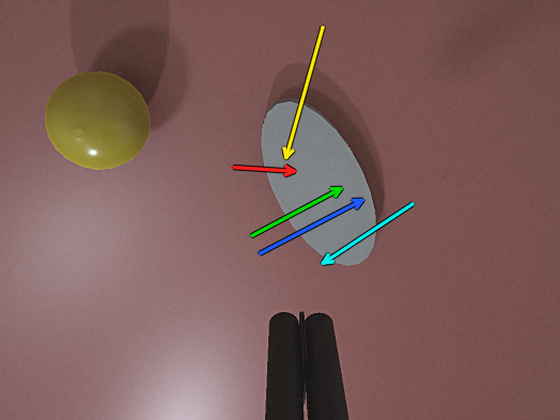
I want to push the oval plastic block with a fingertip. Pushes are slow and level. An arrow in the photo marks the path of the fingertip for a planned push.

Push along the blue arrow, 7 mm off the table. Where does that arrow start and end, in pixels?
From (260, 253) to (362, 200)

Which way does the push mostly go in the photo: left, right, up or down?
right

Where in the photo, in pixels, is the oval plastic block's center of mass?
(320, 185)

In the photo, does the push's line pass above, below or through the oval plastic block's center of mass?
Below it

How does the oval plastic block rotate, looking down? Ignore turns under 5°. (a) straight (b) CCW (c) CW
b
